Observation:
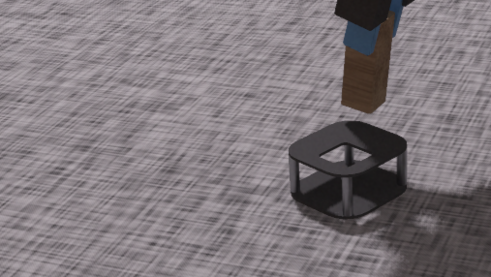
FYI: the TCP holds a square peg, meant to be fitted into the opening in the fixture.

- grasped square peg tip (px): [363, 102]
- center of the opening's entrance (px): [345, 154]
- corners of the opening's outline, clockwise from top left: [316, 155], [344, 141], [375, 153], [346, 168]
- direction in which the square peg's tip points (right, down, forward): [-0.04, 0.79, 0.61]
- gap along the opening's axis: 8.3 mm
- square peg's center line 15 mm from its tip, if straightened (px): [362, 74]
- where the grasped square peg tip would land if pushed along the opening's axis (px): [363, 117]
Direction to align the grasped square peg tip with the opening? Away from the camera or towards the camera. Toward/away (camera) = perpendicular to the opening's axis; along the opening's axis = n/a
towards
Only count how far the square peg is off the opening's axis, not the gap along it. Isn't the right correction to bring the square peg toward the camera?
Yes
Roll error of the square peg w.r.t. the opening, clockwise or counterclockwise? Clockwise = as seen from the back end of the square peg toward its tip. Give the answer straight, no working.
counterclockwise
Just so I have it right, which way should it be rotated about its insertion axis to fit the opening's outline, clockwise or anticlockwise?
Clockwise
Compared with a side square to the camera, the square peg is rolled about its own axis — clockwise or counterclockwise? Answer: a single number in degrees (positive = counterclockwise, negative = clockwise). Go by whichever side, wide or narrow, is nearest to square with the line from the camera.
-26
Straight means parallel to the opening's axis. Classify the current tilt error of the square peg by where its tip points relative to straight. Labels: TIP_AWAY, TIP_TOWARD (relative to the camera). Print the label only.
TIP_AWAY
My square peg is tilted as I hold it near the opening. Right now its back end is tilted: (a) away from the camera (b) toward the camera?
b
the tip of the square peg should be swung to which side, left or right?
right
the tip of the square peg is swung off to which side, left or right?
left
